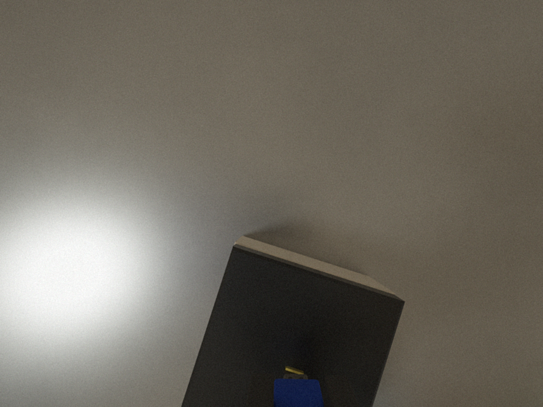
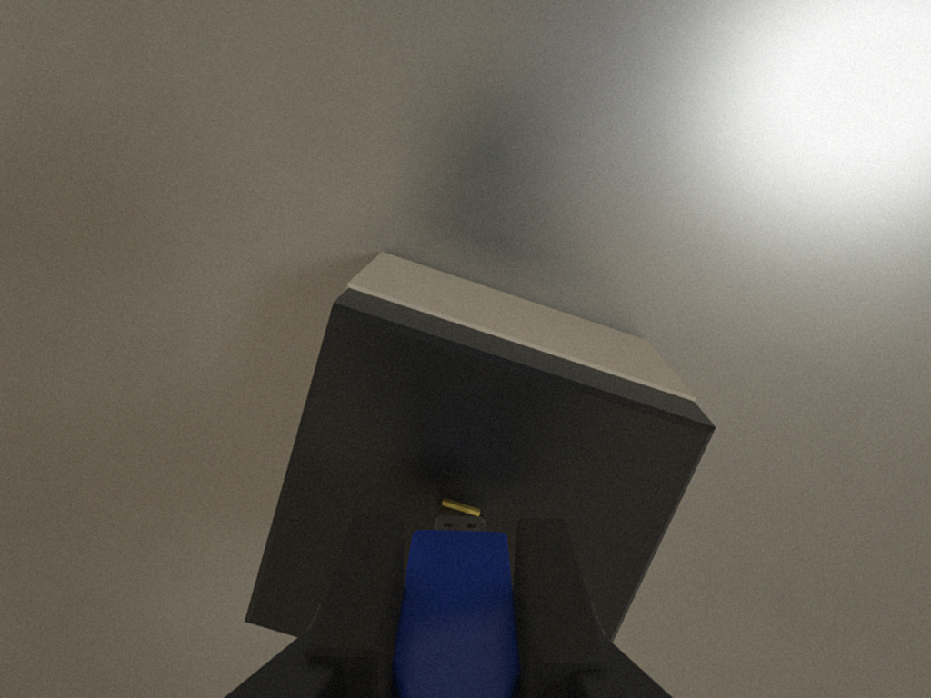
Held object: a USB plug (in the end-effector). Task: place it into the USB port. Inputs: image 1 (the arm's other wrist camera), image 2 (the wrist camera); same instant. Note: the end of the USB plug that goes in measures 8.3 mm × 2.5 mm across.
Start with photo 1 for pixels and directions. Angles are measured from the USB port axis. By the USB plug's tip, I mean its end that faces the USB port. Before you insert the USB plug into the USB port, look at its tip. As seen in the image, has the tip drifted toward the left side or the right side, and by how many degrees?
The right side, 2 degrees

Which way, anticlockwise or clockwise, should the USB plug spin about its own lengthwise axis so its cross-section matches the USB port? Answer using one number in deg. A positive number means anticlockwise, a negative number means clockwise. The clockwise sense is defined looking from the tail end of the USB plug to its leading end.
-17

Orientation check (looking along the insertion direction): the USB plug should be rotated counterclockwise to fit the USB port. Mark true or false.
False

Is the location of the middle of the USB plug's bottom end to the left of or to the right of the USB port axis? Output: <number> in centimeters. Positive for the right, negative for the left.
0.00

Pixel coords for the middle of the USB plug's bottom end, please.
(295, 377)

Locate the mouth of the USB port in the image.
(294, 372)

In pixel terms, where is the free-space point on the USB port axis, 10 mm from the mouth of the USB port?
(296, 385)

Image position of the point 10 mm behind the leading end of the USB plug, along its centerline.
(296, 391)

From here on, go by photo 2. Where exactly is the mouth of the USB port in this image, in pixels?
(460, 511)

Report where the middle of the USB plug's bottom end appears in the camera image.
(460, 522)

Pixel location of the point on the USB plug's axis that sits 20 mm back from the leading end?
(457, 598)

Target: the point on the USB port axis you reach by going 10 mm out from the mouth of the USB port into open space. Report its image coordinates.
(458, 544)

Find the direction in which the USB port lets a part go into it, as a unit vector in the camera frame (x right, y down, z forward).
[0.03, -0.28, 0.96]

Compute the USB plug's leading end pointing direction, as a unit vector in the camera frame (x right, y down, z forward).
[0.01, -0.26, 0.96]

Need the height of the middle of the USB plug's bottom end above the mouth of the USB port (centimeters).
0.36

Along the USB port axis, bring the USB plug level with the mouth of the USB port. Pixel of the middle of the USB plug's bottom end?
(460, 510)

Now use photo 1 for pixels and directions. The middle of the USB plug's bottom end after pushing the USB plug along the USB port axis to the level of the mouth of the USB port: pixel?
(294, 372)
